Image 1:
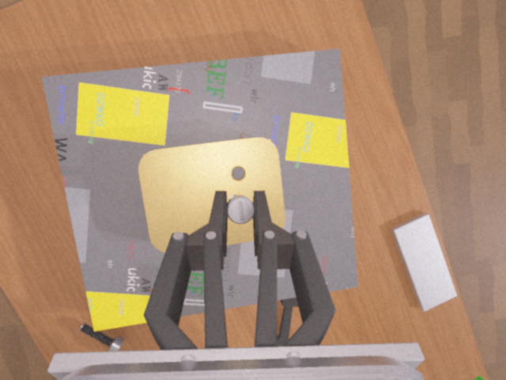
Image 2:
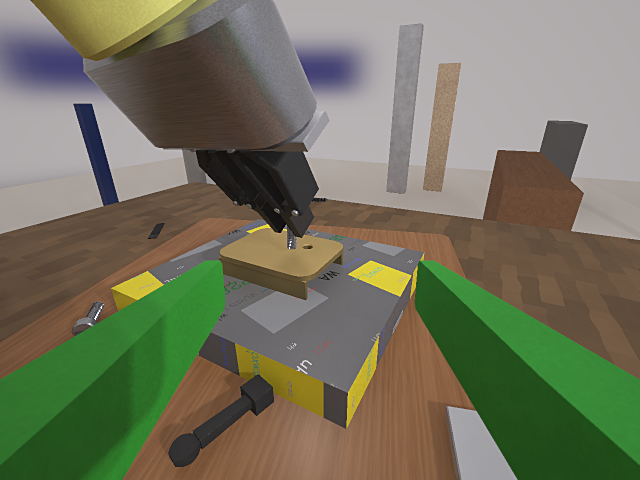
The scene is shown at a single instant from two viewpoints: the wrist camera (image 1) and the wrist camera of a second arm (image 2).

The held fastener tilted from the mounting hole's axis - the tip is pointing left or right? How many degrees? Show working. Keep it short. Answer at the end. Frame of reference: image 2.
Tip at (291, 247)
10 mm back along its center line: (291, 236)
If it were straight, that would be at (291, 236)
The difference has a component of 0.6 px right
At about 1.26 px/mm, that's 0.6 / 1.26 = 0.5 mm
Its rear end leans asin(0.5 / 10) = 3° that way, so its tip points left
Answer: 3° left
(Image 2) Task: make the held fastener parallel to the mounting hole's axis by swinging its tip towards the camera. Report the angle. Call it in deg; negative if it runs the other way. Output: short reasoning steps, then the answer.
Tip at (291, 247)
10 mm back along its center line: (291, 236)
If it were straight, that would be at (291, 236)
The difference has a component of 0.2 px closer to the camera
At about 0.49 px/mm, that's 0.2 / 0.49 = 0.4 mm
Its rear end leans asin(0.4 / 10) = 2° that way, so its tip points farther from the camera
Answer: 2
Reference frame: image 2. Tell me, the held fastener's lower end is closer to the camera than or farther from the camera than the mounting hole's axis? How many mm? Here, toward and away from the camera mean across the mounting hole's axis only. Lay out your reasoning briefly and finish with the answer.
Tip at (291, 247), mounting hole at (307, 246)
Gap along the axis ≈ 4.9 mm
Pushed straight in, it lands at (292, 253)
Its miss has a component of 5.8 px closer to the camera
Scale that way ≈ 0.51 px/mm
Offset = 5.8 / 0.51 = 11.4 mm
Answer: 11.4 mm closer
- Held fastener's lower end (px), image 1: (234, 200)
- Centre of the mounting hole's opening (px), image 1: (238, 173)
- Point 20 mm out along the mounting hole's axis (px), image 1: (240, 175)
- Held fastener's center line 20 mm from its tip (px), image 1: (238, 205)
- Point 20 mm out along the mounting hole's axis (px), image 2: (307, 224)
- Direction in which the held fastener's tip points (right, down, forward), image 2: [-0.04, 0.90, 0.44]
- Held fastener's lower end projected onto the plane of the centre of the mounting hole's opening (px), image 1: (234, 199)
